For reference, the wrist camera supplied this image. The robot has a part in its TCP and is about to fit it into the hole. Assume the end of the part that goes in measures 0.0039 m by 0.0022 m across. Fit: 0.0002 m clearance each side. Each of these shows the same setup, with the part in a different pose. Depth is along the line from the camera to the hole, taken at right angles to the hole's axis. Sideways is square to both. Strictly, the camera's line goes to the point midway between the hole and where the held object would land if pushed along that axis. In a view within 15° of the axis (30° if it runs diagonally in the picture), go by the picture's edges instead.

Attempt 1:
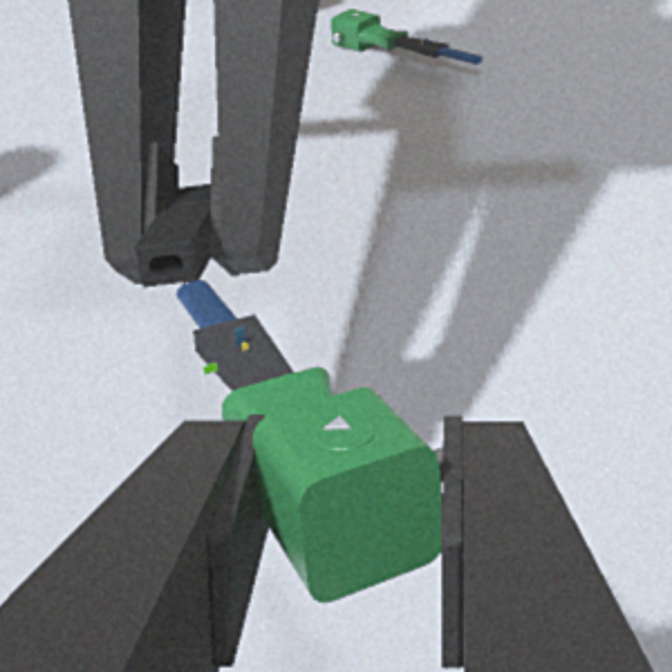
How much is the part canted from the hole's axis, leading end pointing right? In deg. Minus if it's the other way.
-22

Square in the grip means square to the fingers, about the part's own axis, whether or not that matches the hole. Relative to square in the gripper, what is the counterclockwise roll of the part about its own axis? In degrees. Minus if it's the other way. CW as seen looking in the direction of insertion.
5

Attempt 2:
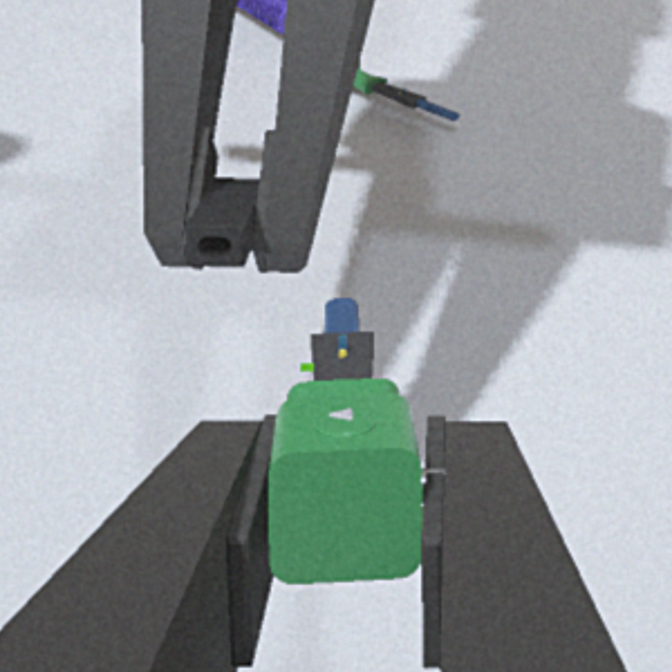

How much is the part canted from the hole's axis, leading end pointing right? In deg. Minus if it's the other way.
-2

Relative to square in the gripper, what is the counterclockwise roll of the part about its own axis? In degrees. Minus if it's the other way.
0

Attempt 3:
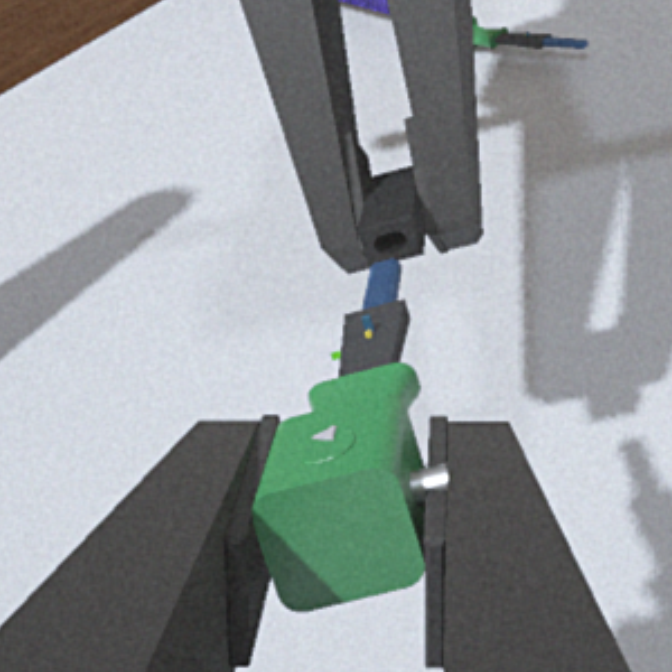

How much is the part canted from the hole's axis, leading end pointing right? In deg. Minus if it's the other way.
0

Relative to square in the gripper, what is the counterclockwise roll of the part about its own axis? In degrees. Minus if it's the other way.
16

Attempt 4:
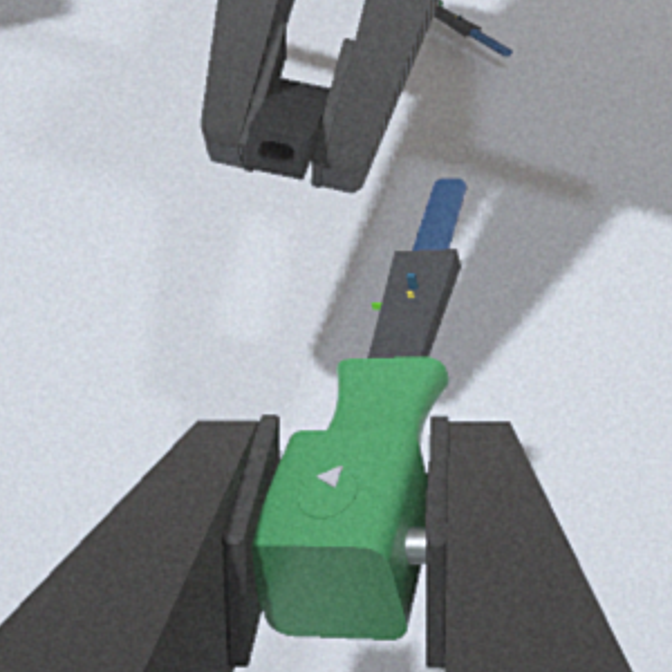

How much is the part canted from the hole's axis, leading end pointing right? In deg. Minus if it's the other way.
5

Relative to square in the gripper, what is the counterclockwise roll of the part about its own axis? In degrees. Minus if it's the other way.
11

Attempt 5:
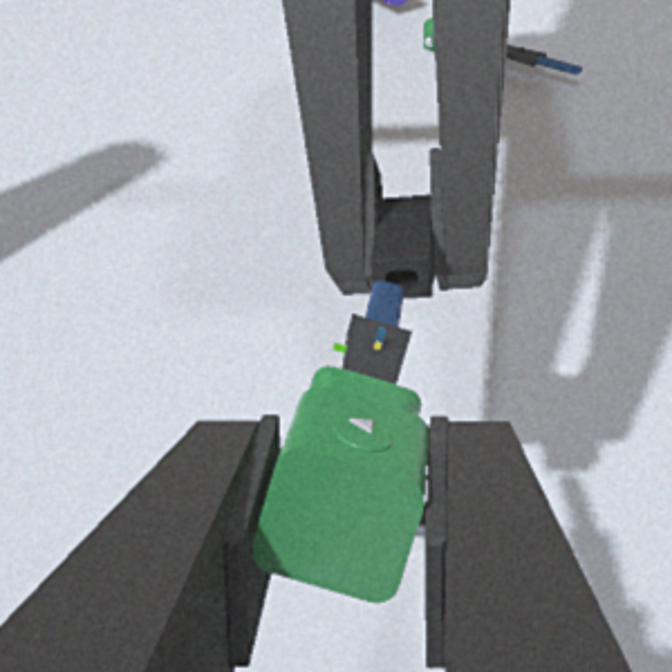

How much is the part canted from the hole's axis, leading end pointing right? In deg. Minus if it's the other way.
1

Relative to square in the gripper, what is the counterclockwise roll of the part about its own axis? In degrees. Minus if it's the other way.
-16
